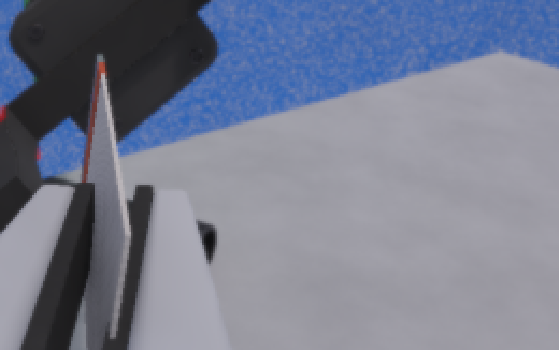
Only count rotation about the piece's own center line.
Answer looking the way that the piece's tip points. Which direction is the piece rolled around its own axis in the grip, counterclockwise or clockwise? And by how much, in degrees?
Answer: Clockwise, 7 degrees
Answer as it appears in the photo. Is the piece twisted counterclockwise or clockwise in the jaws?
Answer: Clockwise
